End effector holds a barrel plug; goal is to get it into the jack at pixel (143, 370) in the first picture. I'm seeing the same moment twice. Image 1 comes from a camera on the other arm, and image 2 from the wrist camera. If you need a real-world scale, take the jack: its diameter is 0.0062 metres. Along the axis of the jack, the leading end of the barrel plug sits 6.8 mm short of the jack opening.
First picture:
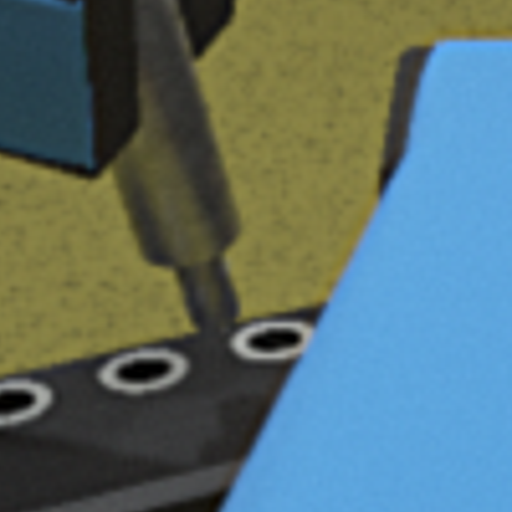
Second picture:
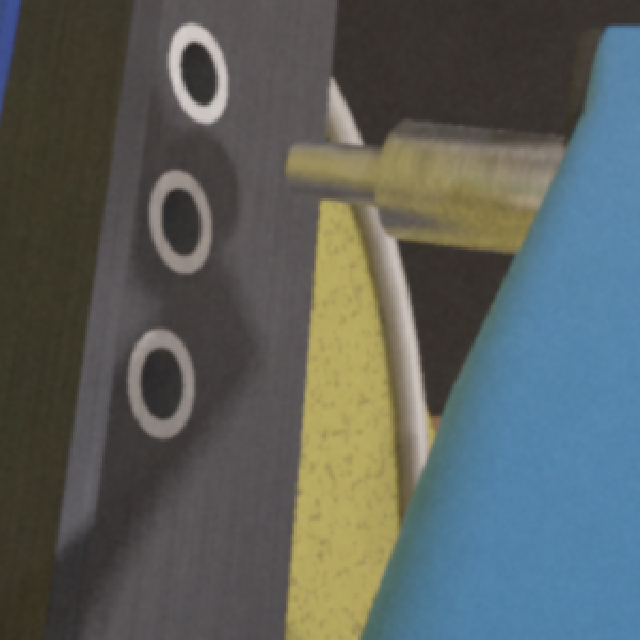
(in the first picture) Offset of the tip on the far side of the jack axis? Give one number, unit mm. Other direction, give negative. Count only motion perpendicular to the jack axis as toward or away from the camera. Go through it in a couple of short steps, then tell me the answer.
The first picture: tip at [217, 321], jack at [143, 370]
The second picture: tip at [292, 167], jack at [181, 221]
Let g be the gap along the axis, d the offset away from the first picture's camera, and s the offset to the right in the first picture
s ≈ 8.2 mm
In the first picture it looks 4.0 mm out along the axis: 0.89 g + 0.45 d - 0.01 s = 4.0
In the second picture it looks 10.5 mm out along the axis: 0.83 g - 0.44 d + 0.35 s = 10.5
Solving: g = 6.8 mm, d = -4.4 mm
Answer: -4.4
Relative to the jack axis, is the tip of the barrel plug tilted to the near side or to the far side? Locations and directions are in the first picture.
Far side
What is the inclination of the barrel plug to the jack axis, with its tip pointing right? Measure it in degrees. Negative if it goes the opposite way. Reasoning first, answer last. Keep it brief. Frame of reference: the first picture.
Tip at [217, 321]
20 mm back along its center line: [166, 161]
If it were straight, that would be at [198, 140]
The difference has a component of 34.6 px left
At about 10.25 px/mm, that's 34.6 / 10.25 = 3.4 mm
Its rear end leans asin(3.4 / 20) = 10° that way, so its tip points right
Answer: 10
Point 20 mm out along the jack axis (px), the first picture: [122, 196]
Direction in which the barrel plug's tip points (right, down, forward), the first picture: [0.18, 0.80, 0.57]
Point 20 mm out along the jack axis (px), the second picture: [384, 193]
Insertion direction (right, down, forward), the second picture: [-0.95, 0.13, 0.28]
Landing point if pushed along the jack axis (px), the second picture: [228, 176]
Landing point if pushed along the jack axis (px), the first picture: [224, 380]
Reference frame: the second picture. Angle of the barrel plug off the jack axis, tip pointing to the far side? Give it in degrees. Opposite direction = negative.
-1
